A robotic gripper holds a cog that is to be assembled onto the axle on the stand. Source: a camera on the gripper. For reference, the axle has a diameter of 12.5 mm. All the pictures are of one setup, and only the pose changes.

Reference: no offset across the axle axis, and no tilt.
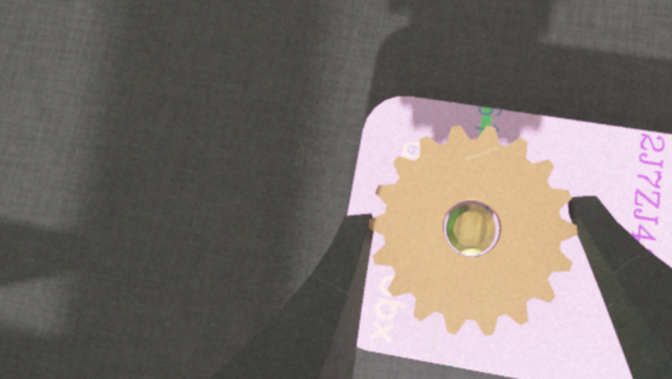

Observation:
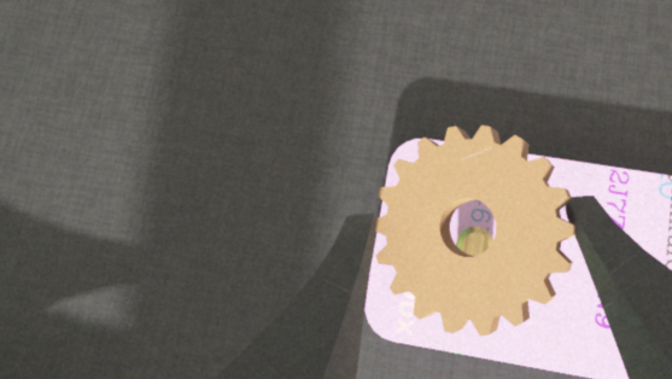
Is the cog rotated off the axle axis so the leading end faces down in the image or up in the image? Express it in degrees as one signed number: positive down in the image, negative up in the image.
-1
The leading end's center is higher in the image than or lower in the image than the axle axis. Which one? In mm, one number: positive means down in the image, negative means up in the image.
-3.7
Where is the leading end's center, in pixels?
(476, 227)
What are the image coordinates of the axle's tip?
(475, 246)
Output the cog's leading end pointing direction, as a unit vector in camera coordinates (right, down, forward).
[0.33, 0.18, 0.92]

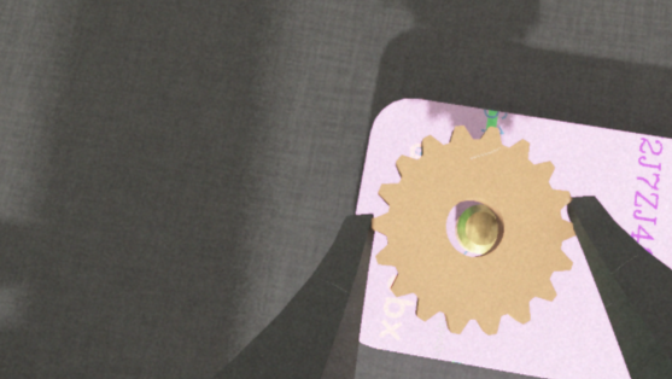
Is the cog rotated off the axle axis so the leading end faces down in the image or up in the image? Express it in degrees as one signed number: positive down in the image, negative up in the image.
0
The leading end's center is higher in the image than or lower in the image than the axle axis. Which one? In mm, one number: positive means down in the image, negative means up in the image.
0.3
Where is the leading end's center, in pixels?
(470, 228)
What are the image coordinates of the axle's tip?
(482, 228)
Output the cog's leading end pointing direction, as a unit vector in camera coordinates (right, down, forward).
[-0.06, 0.22, 0.97]

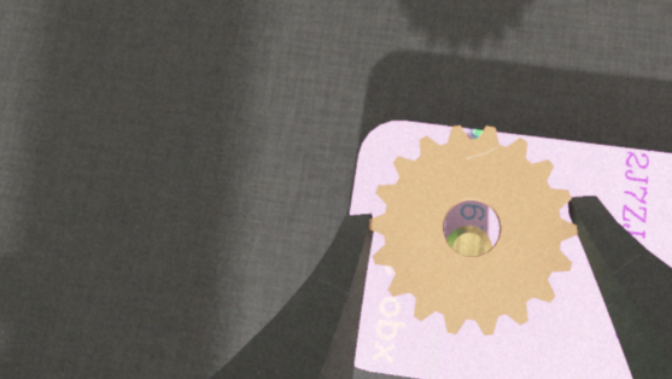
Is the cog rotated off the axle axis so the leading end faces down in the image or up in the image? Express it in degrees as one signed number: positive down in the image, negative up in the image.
-1
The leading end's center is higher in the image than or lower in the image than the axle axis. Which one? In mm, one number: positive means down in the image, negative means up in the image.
-5.0
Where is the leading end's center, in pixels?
(471, 228)
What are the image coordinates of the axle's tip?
(469, 250)
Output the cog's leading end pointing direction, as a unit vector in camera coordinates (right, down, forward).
[0.07, 0.21, 0.98]

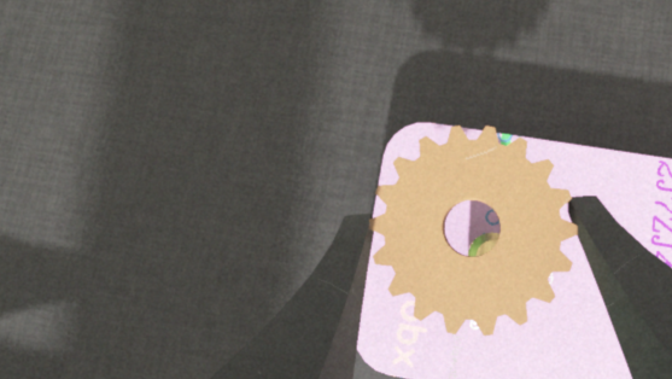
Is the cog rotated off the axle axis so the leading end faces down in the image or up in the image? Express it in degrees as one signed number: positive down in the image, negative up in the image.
0
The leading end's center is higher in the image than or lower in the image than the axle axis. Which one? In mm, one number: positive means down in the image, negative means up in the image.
-7.0
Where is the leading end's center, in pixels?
(472, 228)
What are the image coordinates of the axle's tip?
(493, 257)
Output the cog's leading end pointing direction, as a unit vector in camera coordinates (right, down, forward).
[0.11, 0.20, 0.97]

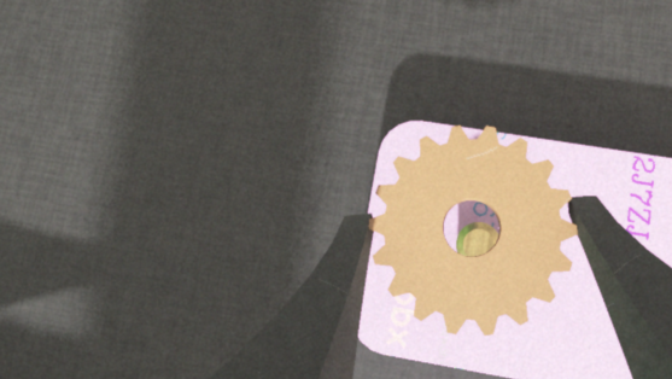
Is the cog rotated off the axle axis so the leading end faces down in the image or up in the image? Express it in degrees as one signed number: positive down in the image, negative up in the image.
0
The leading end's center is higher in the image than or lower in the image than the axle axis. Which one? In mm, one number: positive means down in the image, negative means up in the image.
-3.8
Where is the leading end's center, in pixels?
(471, 228)
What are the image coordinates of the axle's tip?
(478, 244)
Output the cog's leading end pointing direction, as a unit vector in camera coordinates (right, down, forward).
[0.07, 0.21, 0.98]

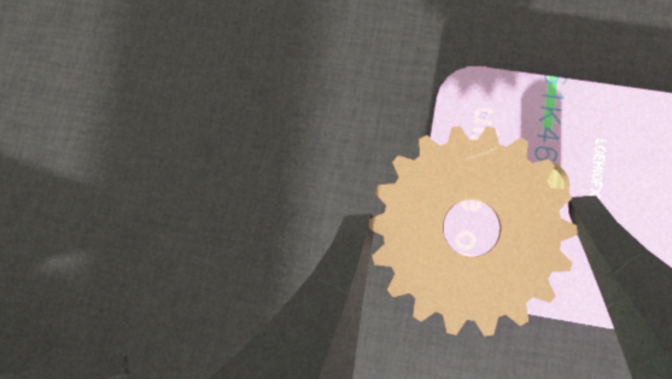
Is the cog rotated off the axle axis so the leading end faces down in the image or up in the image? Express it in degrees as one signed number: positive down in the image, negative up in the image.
0
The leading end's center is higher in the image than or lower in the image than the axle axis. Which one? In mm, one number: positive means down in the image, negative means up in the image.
12.2
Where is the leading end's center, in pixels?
(471, 228)
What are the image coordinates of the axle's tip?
(547, 183)
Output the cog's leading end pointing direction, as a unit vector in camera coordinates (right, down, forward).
[0.07, 0.21, 0.98]

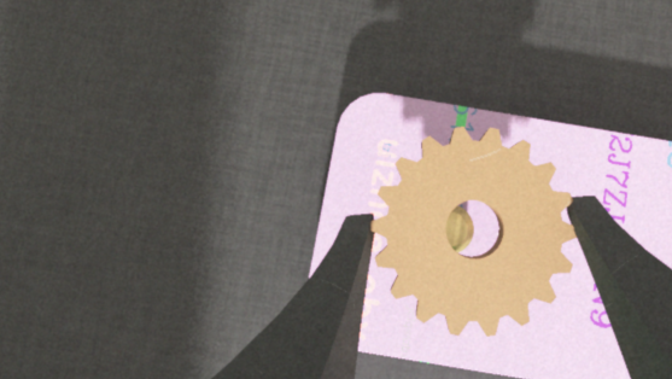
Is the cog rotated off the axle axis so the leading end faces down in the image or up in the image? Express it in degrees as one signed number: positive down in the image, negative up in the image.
-2
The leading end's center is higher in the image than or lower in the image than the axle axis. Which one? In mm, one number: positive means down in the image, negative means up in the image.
-0.4
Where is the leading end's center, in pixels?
(471, 228)
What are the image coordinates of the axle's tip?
(450, 229)
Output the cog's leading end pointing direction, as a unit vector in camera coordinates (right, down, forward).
[-0.02, 0.15, 0.99]
